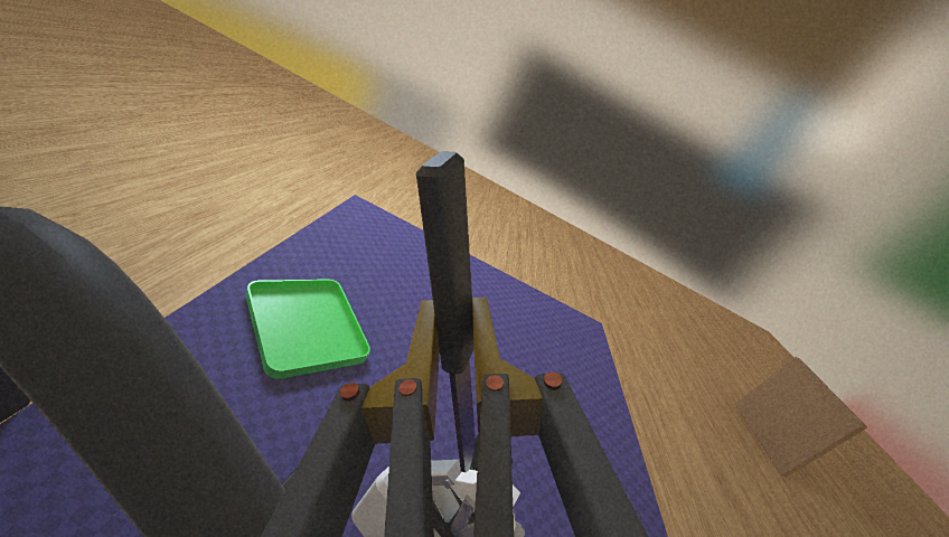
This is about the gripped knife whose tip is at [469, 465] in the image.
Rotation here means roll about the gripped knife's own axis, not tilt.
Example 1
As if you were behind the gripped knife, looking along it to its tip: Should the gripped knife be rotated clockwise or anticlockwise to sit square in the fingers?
anticlockwise

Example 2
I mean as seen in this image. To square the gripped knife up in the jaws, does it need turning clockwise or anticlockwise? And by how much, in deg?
19° anticlockwise

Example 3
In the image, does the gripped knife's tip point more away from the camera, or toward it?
away

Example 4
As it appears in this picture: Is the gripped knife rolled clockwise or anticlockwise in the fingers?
clockwise
